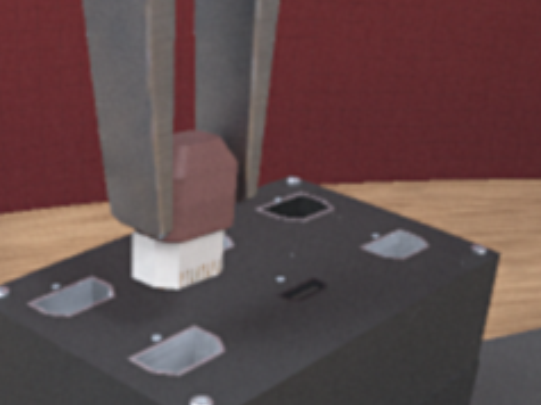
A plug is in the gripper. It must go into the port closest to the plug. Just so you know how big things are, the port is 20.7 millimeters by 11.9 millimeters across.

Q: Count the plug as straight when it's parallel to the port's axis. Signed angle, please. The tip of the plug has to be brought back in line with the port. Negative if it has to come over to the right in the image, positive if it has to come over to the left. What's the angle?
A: -2°
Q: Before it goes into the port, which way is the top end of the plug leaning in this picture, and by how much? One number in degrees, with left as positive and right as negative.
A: -2°
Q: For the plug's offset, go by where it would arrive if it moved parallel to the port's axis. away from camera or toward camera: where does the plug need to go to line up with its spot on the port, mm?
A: toward camera, 4.5 mm
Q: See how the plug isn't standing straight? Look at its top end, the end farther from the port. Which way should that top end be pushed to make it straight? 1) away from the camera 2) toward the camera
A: 2
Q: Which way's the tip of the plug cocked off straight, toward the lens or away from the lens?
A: Toward
